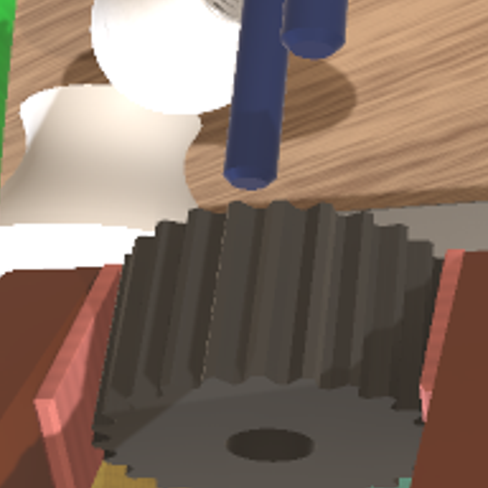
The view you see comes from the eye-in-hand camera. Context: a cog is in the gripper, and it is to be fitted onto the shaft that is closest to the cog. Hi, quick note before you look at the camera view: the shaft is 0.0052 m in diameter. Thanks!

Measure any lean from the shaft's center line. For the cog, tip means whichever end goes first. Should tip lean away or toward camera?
toward
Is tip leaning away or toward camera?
away
